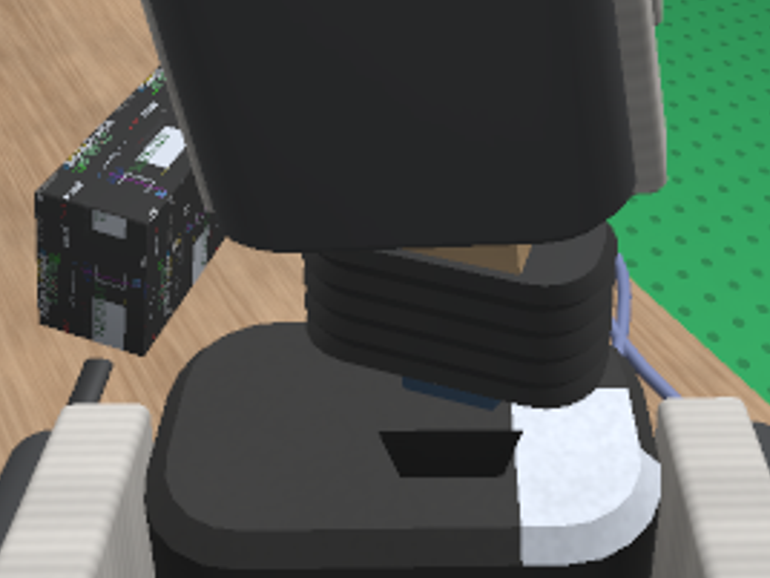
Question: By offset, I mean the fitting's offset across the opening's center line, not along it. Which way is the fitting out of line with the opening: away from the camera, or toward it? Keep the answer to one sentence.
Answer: It is out of line away from the camera.
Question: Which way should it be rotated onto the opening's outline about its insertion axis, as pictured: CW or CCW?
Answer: CCW
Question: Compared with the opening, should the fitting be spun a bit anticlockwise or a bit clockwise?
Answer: anticlockwise
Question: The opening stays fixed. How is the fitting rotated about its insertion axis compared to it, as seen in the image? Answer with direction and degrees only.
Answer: clockwise 18.6 degrees
